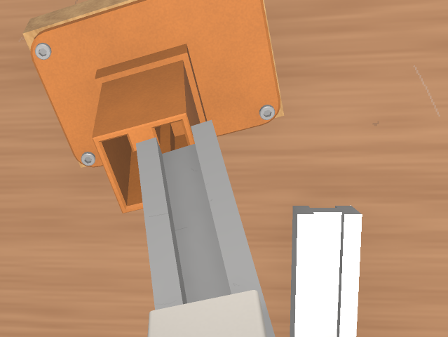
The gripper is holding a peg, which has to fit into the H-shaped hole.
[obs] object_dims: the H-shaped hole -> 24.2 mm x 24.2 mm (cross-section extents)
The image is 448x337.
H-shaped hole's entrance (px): (152, 167)
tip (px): (183, 162)
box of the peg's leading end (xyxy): [138, 122, 226, 197]
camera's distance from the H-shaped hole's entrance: 18.2 cm
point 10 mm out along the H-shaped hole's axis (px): (151, 185)
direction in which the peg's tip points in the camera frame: [-0.07, -0.69, 0.72]
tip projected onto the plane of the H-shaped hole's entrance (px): (183, 158)
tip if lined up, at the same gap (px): (152, 170)
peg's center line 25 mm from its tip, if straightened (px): (185, 212)

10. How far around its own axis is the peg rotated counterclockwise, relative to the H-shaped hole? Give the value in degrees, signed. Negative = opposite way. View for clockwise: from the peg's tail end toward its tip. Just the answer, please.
+1

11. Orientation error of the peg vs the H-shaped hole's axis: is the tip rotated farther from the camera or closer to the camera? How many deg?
5 degrees closer

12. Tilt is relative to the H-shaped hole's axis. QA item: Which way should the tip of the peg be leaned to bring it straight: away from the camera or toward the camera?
The tip should be leaned 5° away from the camera.

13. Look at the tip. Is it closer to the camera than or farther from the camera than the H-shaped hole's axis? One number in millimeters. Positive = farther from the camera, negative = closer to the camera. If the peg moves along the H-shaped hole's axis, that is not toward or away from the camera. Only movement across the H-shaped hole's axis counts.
-2.8

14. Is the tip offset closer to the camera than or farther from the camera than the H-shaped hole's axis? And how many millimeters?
2.8 mm closer

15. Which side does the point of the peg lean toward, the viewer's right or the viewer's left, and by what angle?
The viewer's left, 6°

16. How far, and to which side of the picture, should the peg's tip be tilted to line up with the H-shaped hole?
6° to the right
